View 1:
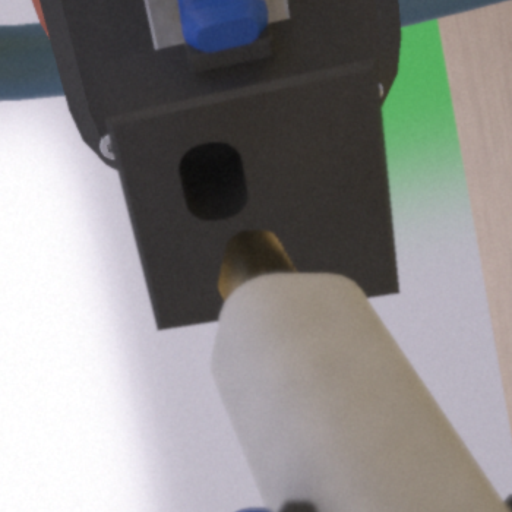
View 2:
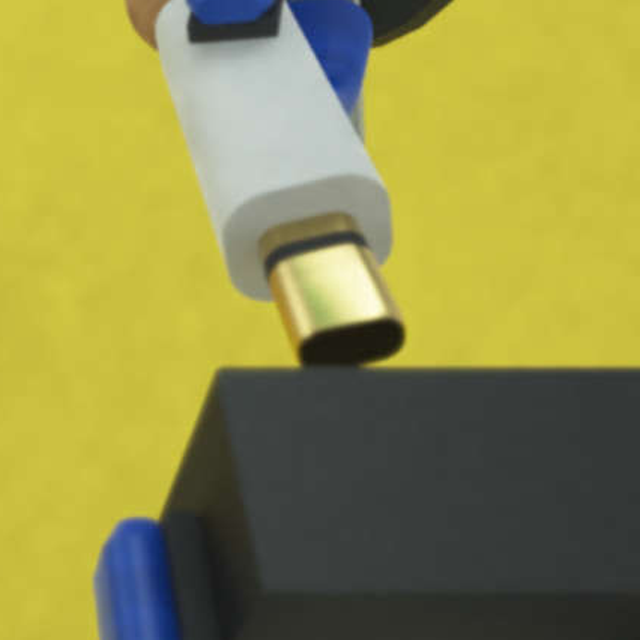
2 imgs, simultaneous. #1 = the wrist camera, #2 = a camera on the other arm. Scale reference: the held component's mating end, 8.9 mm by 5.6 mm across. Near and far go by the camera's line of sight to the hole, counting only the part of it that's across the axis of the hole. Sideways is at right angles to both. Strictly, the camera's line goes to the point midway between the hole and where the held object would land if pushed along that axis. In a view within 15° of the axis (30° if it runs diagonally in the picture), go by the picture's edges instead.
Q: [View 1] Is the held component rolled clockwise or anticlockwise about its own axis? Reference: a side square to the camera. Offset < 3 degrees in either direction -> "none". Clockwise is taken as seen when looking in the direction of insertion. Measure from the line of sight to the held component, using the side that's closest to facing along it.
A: Clockwise
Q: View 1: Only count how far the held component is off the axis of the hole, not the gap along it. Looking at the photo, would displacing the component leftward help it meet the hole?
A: Yes
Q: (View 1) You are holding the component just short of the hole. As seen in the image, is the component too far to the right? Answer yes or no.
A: Yes
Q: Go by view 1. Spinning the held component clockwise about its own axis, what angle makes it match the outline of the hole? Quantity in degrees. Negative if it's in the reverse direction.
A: -19
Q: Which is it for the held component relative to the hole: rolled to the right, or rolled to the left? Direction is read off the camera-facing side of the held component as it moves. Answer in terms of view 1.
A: Right
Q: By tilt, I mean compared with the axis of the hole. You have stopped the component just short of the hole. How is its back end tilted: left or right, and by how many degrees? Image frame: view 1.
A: Right, 10°
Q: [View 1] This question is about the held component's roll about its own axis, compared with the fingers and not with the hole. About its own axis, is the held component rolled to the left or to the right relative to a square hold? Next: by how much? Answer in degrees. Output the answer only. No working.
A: Right, 2 degrees
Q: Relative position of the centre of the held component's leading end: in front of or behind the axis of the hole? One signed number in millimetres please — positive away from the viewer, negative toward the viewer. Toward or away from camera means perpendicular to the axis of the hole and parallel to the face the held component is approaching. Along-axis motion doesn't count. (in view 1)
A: 5.0
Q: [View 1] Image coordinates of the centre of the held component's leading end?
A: (247, 264)
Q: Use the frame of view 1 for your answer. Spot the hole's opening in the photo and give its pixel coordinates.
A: (213, 182)
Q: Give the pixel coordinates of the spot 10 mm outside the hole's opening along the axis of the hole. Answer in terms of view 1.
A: (220, 230)
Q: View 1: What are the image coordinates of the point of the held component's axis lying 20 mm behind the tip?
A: (309, 381)
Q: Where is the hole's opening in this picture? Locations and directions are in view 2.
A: (324, 436)
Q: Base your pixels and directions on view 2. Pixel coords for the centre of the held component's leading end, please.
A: (351, 345)
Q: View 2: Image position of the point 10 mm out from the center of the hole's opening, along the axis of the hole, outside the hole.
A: (294, 327)
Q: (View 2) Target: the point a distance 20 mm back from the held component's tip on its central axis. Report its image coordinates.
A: (288, 196)
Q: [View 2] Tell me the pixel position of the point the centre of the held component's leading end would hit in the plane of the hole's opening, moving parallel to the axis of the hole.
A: (384, 450)
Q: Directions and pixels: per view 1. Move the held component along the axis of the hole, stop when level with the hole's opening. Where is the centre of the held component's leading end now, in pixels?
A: (238, 216)
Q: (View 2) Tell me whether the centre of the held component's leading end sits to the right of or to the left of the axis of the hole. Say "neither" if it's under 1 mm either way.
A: Right
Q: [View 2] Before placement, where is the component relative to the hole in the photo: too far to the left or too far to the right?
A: It's too far to the right.
